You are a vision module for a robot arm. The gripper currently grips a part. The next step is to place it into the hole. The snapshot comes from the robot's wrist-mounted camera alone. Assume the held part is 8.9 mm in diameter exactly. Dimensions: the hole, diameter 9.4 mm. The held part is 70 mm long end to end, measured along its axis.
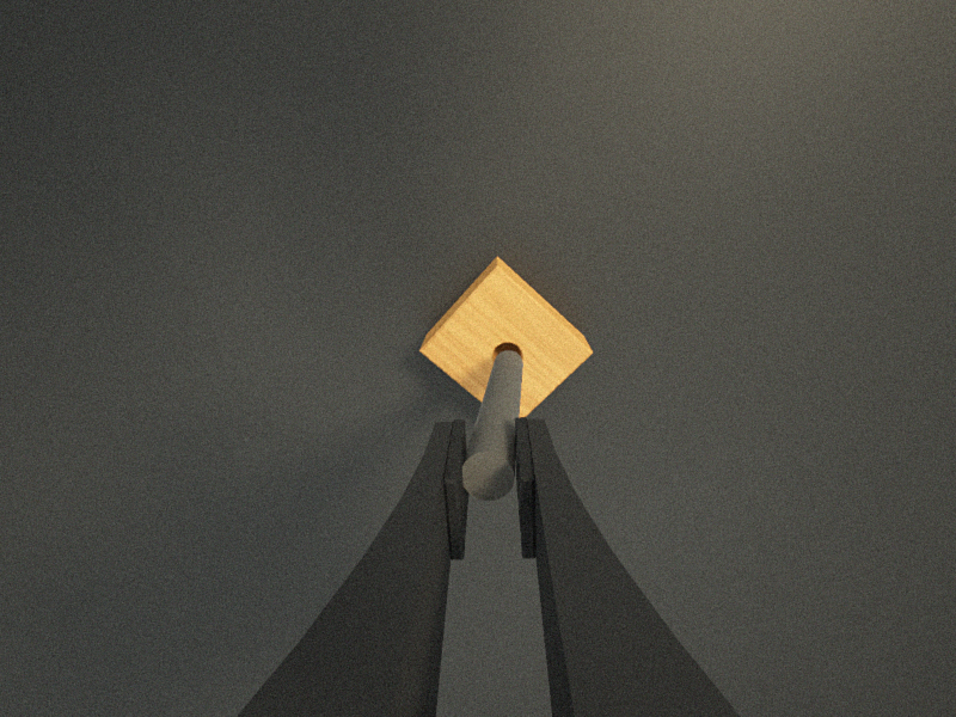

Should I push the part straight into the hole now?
Not yet. Swing the part's tail end 4° right and 6° to the far side, pivoting on its tip. Then guide it straight in.

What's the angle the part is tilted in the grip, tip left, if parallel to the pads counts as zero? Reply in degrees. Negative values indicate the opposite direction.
-4

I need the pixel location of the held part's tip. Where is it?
(508, 364)

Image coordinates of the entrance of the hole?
(507, 356)

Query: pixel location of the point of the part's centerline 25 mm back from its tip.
(503, 390)

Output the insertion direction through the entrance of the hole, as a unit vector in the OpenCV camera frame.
[0.03, -0.35, 0.94]

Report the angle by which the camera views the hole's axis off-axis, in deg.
20

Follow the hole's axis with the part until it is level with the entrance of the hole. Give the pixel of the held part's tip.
(507, 356)

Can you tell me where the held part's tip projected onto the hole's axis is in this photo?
(507, 364)

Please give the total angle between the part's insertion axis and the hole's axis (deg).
7
